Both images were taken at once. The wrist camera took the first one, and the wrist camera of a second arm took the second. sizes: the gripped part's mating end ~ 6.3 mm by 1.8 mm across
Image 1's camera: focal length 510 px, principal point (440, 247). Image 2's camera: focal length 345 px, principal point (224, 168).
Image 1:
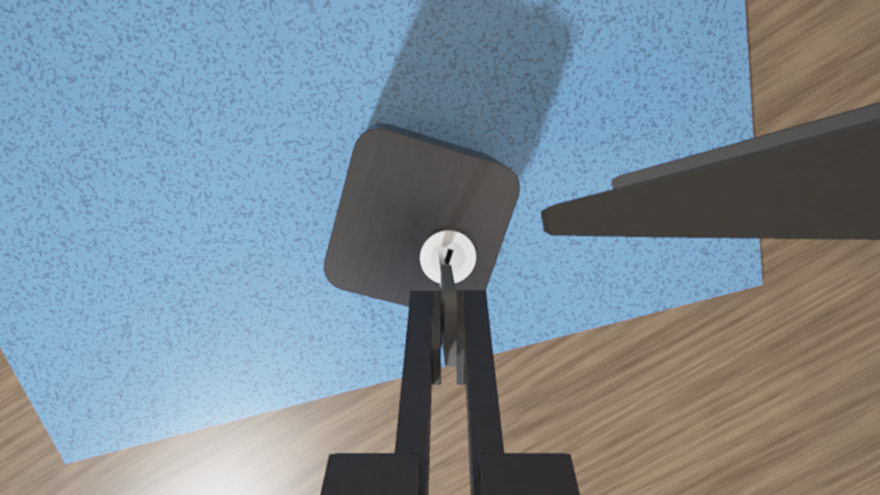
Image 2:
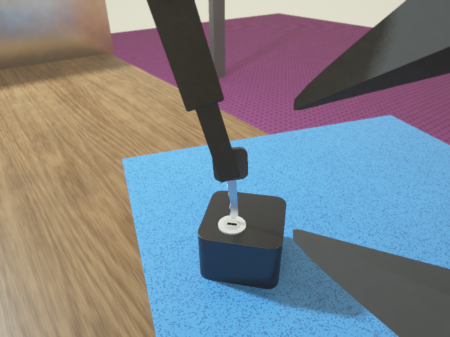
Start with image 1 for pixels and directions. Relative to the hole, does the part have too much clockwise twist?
No.
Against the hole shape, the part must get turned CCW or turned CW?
CW
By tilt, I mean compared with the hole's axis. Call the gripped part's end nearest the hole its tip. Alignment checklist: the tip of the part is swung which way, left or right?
right
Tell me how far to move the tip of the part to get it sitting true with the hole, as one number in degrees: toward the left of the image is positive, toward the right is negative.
2°
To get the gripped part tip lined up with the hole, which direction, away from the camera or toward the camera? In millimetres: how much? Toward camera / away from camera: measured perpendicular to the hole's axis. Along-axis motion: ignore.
2.2 mm away
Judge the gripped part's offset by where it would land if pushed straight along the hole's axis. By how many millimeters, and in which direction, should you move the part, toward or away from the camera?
2.2 mm away from the camera
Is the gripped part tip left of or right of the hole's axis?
Left
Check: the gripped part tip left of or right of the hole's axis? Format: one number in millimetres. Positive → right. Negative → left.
-2.7
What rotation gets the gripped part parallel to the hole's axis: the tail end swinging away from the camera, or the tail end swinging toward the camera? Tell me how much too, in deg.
3 degrees toward
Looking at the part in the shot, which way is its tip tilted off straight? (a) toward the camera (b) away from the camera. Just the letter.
a
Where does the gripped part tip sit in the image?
(439, 256)
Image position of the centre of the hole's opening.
(448, 257)
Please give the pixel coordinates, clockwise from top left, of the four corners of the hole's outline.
(447, 248), (454, 249), (448, 267), (442, 266)
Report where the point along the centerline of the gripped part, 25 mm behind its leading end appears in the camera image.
(443, 285)
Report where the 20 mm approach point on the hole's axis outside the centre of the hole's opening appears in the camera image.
(453, 277)
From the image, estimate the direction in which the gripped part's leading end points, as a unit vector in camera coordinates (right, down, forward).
[-0.05, -0.33, 0.94]
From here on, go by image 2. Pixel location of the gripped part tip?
(233, 218)
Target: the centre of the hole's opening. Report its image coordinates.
(232, 224)
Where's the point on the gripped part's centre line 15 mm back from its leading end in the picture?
(232, 200)
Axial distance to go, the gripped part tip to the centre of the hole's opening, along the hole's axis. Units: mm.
2.6 mm
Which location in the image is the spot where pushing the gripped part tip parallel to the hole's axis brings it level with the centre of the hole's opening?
(233, 221)
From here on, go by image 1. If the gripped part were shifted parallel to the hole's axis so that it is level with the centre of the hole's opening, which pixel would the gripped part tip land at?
(439, 253)
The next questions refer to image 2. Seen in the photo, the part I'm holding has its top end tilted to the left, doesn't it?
Yes
